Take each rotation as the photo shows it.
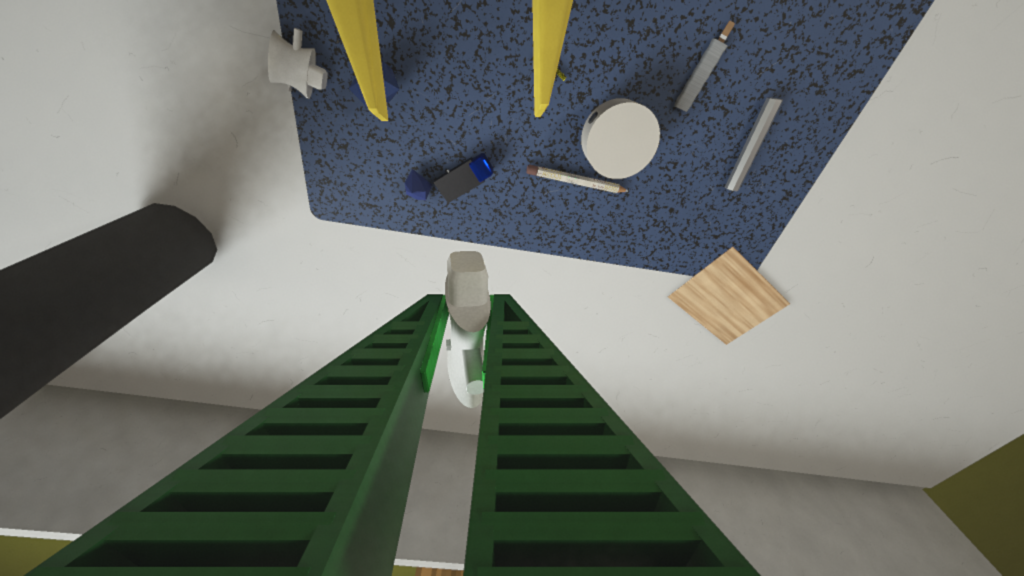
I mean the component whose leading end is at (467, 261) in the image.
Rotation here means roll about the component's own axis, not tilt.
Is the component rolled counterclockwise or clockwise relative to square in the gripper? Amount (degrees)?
Counterclockwise, 12°
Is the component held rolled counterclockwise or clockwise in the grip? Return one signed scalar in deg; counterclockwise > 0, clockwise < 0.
+12
